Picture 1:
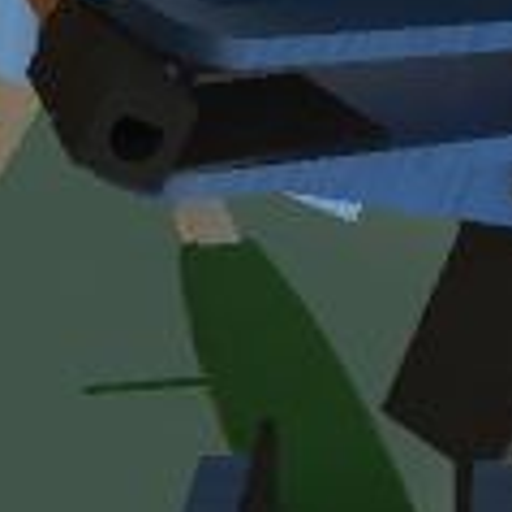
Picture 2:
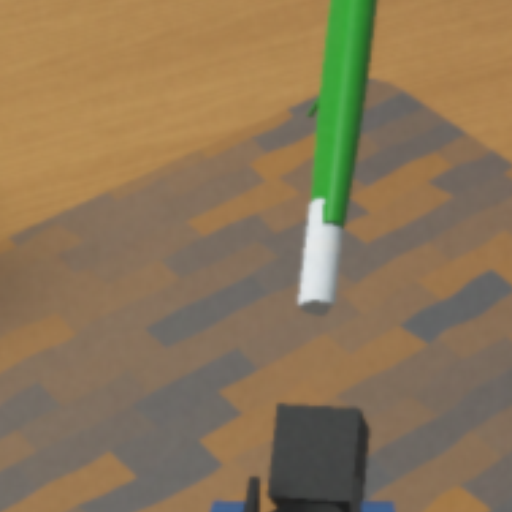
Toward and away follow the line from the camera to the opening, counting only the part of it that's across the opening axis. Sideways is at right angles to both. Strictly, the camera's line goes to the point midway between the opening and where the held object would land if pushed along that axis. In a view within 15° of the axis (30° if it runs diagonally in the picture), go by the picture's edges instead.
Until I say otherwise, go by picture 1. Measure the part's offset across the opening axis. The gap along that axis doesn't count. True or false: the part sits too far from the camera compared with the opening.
True
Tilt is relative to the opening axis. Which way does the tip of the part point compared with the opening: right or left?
Right
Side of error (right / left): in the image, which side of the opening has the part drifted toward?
Right
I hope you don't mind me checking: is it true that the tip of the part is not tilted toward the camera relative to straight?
Yes
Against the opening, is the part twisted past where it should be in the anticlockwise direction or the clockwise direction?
anticlockwise
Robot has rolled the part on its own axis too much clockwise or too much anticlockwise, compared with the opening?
anticlockwise
